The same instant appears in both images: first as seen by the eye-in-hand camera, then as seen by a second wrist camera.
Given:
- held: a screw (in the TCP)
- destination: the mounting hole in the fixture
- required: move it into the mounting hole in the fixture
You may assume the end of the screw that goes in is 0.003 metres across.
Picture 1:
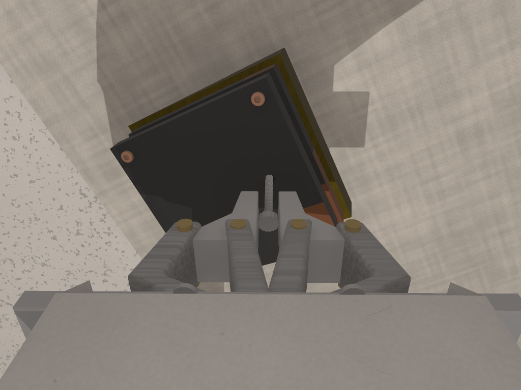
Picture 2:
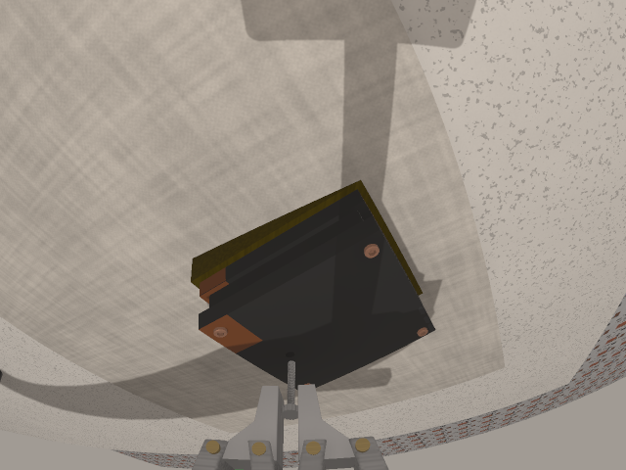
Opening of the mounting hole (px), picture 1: (270, 179)
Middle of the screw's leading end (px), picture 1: (269, 177)
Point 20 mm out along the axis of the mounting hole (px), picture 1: (260, 206)
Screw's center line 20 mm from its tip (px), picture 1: (268, 213)
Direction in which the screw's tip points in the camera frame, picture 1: [0.03, -0.64, 0.77]
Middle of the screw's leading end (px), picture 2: (291, 362)
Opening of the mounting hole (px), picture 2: (290, 354)
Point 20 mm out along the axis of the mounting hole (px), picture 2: (298, 398)
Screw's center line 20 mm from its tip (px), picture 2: (290, 403)
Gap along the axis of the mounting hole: 3 mm
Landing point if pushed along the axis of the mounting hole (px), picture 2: (290, 357)
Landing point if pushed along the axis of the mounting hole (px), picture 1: (270, 174)

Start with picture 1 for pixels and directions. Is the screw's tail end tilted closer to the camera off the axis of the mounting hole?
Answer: No

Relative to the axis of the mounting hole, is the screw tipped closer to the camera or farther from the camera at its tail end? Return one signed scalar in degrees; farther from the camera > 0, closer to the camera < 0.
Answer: 7

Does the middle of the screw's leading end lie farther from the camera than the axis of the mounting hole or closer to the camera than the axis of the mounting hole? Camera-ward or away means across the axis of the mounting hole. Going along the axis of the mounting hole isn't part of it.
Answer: Closer

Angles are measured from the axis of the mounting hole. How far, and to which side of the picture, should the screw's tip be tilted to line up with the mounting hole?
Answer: 12° to the right

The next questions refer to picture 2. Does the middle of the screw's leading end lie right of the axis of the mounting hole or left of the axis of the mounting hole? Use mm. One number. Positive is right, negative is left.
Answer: 0
